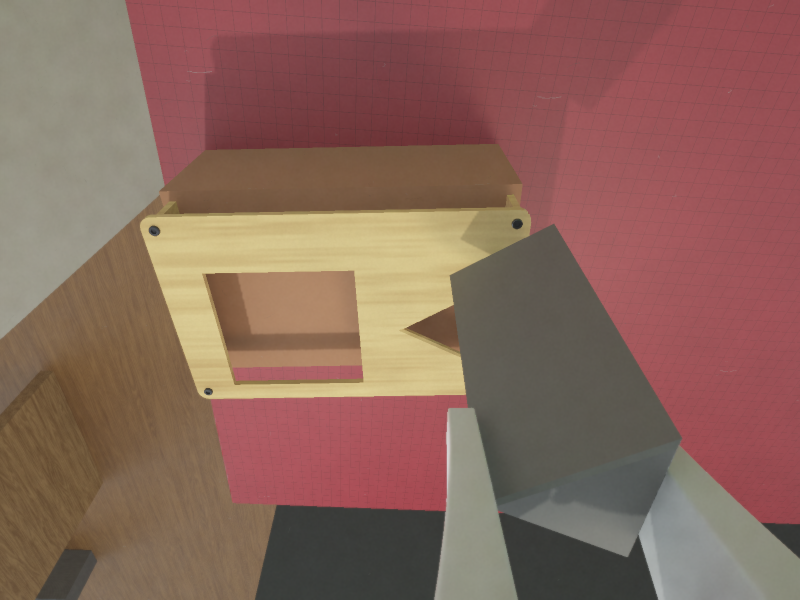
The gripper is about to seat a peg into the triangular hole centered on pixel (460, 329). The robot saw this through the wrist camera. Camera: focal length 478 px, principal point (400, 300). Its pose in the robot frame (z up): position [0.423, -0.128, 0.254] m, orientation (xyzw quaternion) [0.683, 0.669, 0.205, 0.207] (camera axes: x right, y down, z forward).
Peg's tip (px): (512, 273)
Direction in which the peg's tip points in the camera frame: [0.02, -0.56, 0.83]
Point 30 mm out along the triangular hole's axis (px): (468, 375)
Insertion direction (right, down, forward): [0.00, -0.56, 0.83]
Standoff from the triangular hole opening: 0.013 m
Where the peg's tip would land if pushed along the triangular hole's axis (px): (506, 256)
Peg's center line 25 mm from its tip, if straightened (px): (527, 310)
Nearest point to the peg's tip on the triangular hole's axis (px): (463, 347)

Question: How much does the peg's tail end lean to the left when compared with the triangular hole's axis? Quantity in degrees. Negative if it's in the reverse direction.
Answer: 1

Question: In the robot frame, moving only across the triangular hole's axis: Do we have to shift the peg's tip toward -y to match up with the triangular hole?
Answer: Yes

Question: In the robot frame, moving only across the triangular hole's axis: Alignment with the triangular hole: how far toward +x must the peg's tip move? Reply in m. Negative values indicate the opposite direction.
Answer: 0.037

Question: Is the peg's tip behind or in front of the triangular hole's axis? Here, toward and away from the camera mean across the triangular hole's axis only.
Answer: In front

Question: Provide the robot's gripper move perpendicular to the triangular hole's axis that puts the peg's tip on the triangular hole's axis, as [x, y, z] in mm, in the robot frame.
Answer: [36.5, -17.0, 0.0]

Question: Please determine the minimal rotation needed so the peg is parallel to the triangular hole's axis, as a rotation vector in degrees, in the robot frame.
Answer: [-1, 0, 0]

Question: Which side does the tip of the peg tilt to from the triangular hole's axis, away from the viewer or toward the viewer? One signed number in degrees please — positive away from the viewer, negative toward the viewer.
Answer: 0

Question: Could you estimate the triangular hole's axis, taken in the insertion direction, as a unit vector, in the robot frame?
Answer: [0.00, 0.00, -1.00]
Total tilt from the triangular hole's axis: 1°
